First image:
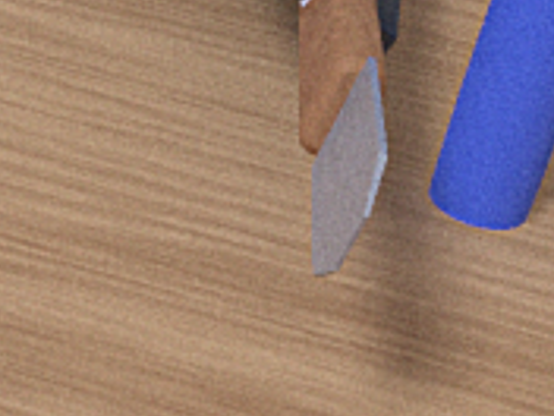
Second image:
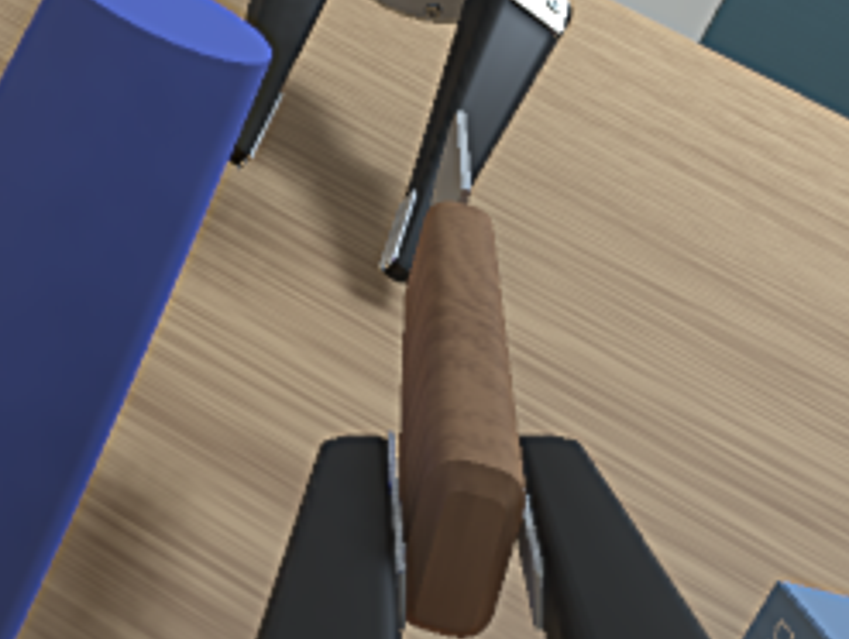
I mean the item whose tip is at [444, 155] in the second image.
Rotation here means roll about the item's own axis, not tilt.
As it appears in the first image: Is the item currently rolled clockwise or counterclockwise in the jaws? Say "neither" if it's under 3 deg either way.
counterclockwise

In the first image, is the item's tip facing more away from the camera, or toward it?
toward

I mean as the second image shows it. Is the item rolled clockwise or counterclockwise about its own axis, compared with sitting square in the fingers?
clockwise
